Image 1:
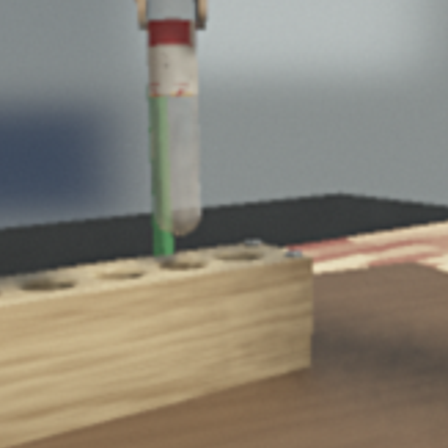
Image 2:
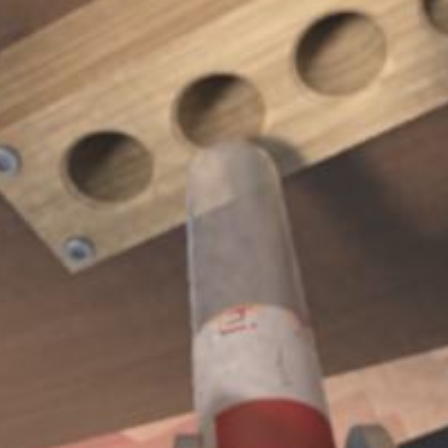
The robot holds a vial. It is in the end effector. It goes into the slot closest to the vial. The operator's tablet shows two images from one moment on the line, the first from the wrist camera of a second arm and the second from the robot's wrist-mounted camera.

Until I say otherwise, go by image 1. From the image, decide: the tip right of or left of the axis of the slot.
left
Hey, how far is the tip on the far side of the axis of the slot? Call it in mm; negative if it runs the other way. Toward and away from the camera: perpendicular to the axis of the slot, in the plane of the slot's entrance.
+3.2
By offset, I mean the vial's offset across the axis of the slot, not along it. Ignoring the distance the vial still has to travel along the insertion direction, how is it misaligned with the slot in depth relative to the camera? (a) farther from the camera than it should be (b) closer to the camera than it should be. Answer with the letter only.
a
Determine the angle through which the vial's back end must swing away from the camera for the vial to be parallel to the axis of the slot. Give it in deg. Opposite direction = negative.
0
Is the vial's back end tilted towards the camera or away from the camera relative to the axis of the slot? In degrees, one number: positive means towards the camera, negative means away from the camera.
0
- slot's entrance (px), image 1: (181, 264)
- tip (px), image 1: (178, 233)
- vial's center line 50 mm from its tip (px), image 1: (173, 93)
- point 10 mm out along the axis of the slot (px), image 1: (180, 238)
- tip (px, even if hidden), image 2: (229, 161)
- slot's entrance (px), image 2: (221, 117)
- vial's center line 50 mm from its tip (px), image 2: (254, 354)
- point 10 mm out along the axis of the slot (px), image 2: (225, 144)
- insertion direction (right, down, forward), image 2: [-0.06, -0.61, 0.79]
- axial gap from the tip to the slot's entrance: 11.2 mm
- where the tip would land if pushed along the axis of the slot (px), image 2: (225, 131)
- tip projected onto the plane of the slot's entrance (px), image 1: (179, 262)
